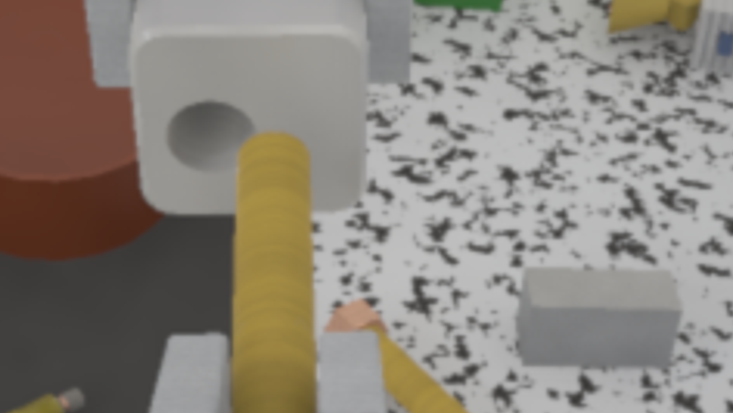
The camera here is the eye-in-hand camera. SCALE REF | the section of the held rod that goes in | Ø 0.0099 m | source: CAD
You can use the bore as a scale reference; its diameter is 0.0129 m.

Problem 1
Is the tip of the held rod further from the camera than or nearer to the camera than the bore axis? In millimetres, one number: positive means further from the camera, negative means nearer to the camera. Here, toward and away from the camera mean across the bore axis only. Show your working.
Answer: Leading end at [273, 154], bore at [211, 137]
Gap along the axis ≈ 7.6 mm
Pushed straight in, it lands at [274, 120]
Its miss has a component of 20.3 px nearer to the camera
Scale that way ≈ 5.61 px/mm
Offset = 20.3 / 5.61 = 3.6 mm
So: -3.6
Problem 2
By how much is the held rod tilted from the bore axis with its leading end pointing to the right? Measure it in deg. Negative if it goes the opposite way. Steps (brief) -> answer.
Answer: Leading end at [273, 154]
30 mm back along its center line: [274, 311]
If it were straight, that would be at [270, 310]
The difference has a component of 3.6 px to the right
At about 8.26 px/mm, that's 3.6 / 8.26 = 0.4 mm
Its rear end leans asin(0.4 / 30) = 1° that way, so its leading end points to the left
So: -1
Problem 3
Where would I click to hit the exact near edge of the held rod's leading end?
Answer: [275, 132]
